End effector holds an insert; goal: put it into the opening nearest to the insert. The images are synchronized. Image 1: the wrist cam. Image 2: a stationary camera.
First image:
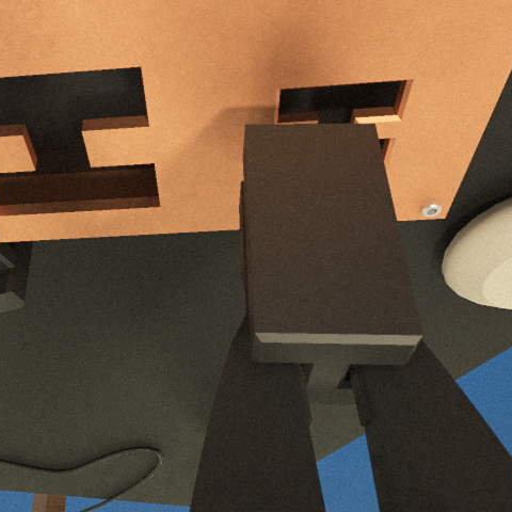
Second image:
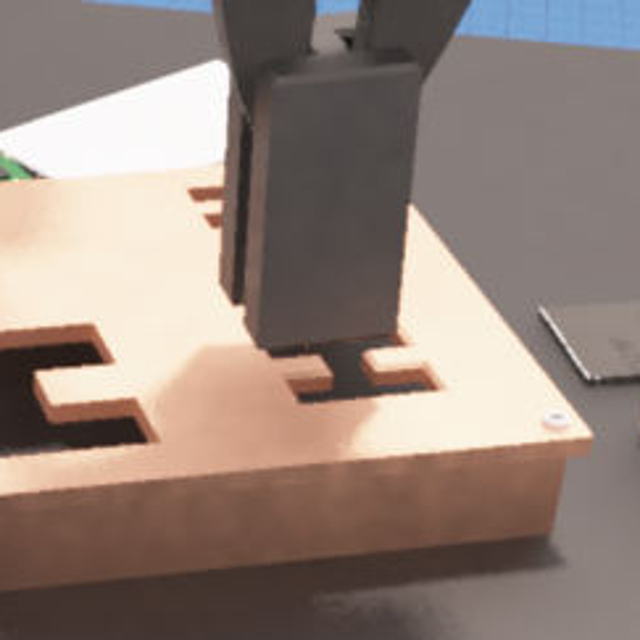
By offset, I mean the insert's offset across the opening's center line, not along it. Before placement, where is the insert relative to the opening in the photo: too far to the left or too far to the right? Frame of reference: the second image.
It's too far to the left.
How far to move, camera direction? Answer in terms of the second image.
3 mm away from the camera.
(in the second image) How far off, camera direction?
3 mm too close to the camera.
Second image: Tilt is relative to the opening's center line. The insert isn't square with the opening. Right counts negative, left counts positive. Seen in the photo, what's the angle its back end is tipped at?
3°
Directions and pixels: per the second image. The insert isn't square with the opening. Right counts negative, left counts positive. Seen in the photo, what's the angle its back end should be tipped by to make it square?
-3°
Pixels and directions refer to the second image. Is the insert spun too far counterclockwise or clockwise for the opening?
Clockwise
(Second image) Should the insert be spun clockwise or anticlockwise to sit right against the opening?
anticlockwise
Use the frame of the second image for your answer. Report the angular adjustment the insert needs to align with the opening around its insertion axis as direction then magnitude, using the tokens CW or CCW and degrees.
CCW 2
